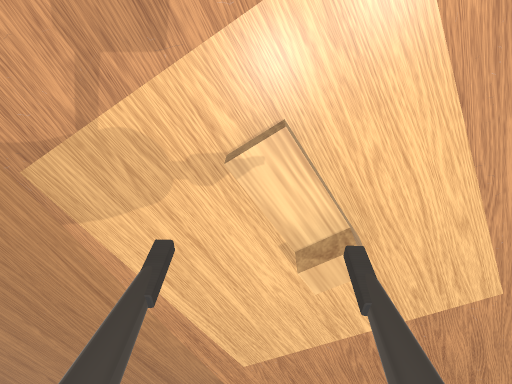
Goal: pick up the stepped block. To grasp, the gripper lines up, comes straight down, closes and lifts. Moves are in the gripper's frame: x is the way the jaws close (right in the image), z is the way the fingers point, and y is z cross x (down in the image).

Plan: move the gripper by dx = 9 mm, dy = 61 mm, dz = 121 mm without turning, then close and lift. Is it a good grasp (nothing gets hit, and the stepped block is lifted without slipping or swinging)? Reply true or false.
false

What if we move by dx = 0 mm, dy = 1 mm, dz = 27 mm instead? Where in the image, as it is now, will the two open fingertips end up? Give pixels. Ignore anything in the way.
[188, 211] and [331, 215]

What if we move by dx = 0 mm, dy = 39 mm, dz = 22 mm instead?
[193, 268] and [323, 273]

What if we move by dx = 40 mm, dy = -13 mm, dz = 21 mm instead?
[266, 197] and [424, 202]

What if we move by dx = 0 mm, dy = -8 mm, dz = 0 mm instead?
[172, 230] and [347, 236]

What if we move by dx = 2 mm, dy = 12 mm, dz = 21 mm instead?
[192, 233] and [335, 238]

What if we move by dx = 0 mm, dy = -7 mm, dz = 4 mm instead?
[174, 228] and [344, 233]

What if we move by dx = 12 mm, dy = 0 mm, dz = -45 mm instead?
[175, 345] and [415, 355]

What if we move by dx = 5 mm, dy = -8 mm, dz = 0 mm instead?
[182, 230] and [358, 236]
